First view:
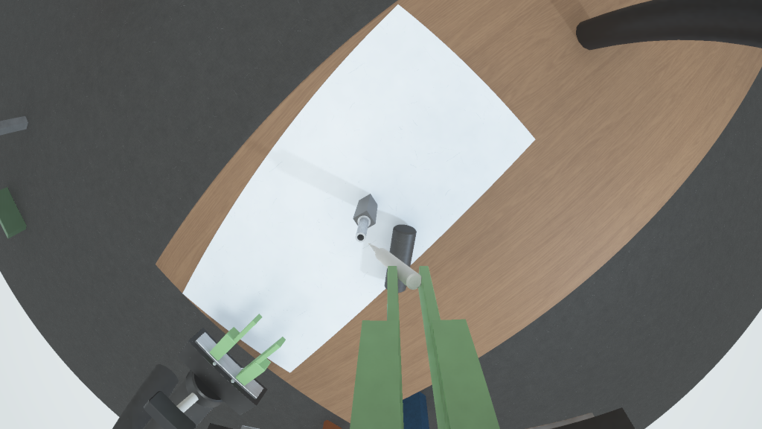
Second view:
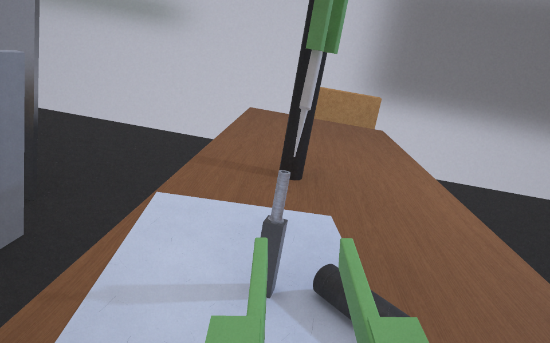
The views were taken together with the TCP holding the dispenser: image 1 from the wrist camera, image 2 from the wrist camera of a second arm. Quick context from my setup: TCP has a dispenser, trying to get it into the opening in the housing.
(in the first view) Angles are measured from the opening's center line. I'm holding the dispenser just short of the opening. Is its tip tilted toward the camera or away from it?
Away from the camera.
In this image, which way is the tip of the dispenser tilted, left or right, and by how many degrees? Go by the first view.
Left, 14 degrees
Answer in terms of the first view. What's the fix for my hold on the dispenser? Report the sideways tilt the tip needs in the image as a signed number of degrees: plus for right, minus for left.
14°
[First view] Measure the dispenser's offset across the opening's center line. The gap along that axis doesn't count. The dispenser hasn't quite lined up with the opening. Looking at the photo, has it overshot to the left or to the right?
It has overshot to the right.
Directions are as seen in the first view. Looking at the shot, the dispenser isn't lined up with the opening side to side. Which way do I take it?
Left
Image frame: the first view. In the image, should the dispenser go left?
Yes
